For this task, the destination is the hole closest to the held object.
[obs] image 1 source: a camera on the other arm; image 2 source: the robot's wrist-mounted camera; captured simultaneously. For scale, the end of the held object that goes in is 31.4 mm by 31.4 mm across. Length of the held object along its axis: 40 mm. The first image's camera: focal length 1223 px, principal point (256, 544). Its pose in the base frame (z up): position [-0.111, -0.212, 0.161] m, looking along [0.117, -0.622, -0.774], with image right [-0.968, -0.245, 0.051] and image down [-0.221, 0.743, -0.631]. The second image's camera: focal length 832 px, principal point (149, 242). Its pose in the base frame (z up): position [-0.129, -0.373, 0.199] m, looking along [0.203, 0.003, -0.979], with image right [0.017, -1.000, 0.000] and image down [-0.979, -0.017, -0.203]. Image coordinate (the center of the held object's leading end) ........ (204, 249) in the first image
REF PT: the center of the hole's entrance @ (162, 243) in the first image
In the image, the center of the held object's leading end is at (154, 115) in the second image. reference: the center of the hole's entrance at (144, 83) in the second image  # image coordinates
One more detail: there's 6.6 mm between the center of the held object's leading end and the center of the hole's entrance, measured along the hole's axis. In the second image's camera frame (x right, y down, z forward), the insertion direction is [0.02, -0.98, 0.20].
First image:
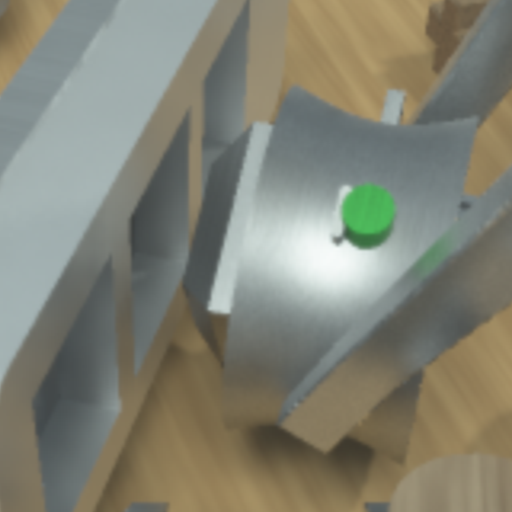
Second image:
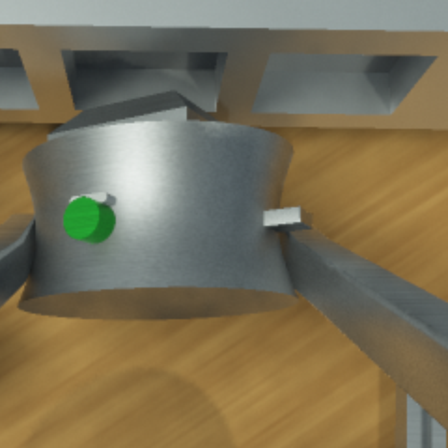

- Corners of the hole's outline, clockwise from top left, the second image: (60, 49), (227, 52), (215, 112), (74, 109)

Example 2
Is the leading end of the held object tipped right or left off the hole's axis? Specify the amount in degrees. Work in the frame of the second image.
1° left

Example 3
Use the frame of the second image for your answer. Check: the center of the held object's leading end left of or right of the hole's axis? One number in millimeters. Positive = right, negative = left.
2.2

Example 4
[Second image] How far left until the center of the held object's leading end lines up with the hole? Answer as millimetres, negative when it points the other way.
2.2

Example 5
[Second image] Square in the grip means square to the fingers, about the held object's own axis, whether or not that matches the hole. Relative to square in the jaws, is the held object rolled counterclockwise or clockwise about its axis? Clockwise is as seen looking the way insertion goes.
Counterclockwise
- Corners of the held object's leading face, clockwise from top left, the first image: (211, 162), (224, 219), (197, 329), (181, 283)
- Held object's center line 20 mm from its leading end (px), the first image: (321, 271)
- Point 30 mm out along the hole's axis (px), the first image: (339, 279)
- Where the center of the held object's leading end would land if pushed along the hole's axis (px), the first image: (166, 241)

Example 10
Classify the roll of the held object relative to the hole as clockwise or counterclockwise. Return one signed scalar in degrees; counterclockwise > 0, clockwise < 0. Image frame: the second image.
30

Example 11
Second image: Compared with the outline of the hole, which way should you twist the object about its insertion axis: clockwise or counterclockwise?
Twist it clockwise.
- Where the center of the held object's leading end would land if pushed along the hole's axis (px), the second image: (154, 86)
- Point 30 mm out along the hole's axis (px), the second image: (141, 223)

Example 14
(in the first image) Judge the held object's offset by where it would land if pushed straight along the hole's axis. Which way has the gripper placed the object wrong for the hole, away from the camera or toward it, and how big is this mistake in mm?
Away from the camera, 2.4 mm.

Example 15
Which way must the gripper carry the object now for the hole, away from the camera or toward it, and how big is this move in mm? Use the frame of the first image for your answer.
Toward the camera, 2.4 mm.
